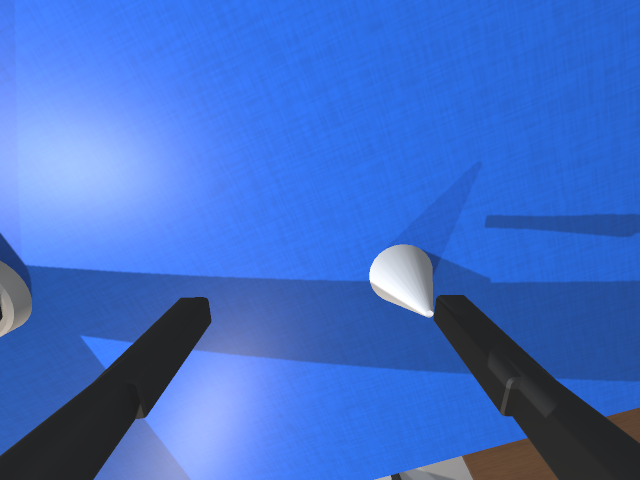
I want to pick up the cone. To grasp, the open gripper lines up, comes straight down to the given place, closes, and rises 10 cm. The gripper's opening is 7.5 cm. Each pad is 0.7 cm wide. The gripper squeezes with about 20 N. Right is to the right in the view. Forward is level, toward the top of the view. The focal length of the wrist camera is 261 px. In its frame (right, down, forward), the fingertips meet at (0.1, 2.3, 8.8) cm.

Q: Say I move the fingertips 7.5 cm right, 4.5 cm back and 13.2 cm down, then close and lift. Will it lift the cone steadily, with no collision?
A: No.

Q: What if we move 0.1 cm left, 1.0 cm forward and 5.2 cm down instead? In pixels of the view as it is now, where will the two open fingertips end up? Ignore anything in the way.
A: (246, 239) and (391, 237)

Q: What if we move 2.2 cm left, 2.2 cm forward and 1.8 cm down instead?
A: (165, 234) and (363, 232)
